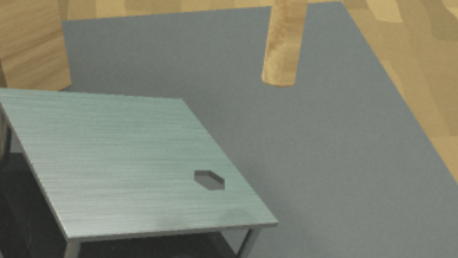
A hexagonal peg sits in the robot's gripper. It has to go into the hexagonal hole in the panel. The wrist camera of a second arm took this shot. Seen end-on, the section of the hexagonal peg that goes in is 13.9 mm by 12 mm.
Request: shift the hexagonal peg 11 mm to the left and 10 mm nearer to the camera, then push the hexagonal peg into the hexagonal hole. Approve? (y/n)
No. Tilt the hexagonal peg's back end 15 deg to the right and 6 deg nearer to the camera, pivoting on its leading end. Then make that move, and push it straight in.
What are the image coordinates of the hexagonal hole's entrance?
(209, 180)
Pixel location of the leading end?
(277, 83)
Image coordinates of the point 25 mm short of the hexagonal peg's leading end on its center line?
(288, 12)
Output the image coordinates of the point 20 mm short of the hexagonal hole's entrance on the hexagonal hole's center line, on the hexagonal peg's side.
(225, 139)
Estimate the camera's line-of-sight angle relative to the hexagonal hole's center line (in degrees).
60 deg
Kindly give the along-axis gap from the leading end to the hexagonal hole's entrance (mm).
46 mm
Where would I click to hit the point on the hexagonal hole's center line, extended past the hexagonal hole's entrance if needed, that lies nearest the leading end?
(248, 81)
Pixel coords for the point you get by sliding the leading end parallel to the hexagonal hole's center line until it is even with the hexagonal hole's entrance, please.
(236, 179)
